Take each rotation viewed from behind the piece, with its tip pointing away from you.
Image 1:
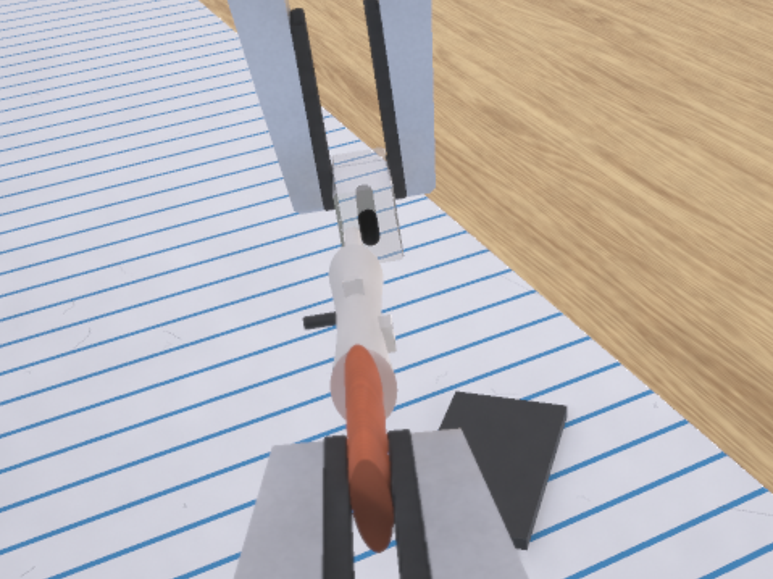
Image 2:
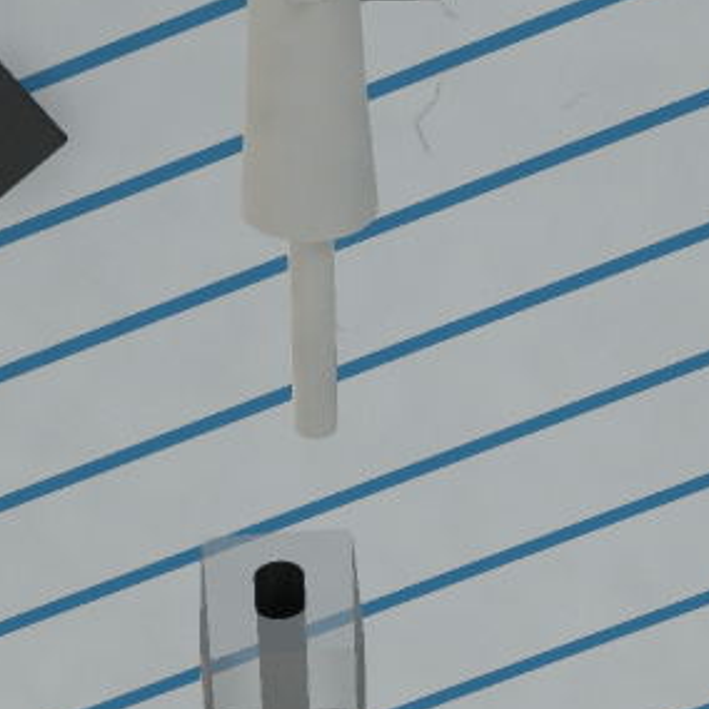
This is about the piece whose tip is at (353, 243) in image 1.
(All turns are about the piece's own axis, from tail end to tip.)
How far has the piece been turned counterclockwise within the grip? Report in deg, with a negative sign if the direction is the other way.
5
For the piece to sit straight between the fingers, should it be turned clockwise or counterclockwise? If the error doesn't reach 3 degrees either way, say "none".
clockwise
